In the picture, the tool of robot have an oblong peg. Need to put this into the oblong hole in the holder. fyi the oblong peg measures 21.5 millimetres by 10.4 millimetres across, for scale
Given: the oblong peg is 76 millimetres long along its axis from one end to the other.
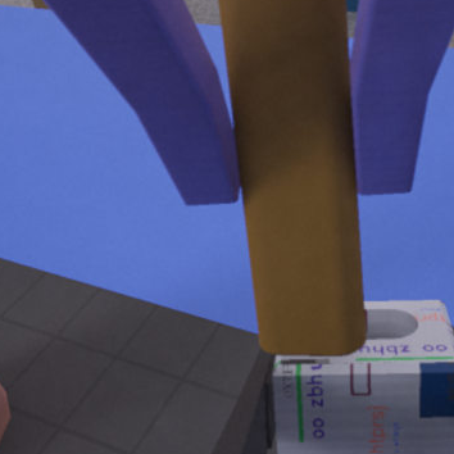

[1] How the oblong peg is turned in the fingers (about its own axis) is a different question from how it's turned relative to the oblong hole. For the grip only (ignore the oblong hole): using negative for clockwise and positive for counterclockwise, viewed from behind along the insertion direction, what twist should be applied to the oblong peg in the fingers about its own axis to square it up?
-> 6.8°

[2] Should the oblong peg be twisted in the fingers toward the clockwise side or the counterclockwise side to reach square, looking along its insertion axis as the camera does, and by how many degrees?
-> the counterclockwise side, 6.8 degrees

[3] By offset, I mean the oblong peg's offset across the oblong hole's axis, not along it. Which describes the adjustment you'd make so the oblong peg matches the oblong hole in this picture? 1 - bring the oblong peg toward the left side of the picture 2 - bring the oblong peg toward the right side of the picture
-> 2

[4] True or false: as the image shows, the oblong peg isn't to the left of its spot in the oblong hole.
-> False

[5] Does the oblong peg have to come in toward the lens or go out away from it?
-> out

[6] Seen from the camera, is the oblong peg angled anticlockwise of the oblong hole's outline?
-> No

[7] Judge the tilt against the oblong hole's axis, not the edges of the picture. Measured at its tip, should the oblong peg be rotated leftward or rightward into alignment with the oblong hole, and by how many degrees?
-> Leftward, 2.5°

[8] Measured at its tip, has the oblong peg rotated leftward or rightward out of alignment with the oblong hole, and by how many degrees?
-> Rightward, 2.5°

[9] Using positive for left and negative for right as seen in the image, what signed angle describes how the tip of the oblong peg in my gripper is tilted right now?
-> -2.5°
